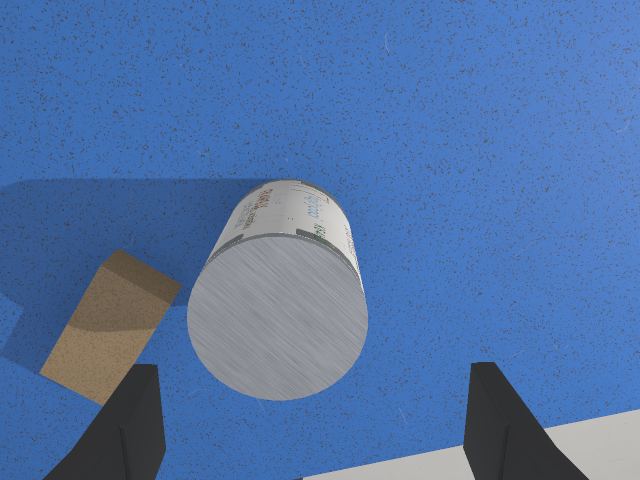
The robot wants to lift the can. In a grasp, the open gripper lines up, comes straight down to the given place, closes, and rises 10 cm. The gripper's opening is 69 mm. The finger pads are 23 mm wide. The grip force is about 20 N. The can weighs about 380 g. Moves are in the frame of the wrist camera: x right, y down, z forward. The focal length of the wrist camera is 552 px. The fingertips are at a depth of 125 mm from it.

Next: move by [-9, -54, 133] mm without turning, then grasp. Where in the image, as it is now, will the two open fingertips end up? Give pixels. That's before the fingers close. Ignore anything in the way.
[223, 205] and [370, 205]

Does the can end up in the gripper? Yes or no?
No

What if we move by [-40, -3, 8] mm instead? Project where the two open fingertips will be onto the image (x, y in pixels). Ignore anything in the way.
[3, 387] and [290, 385]

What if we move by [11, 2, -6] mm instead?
[203, 427] and [522, 425]

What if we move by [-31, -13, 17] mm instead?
[61, 336] and [329, 334]

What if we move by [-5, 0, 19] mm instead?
[162, 385] and [426, 384]
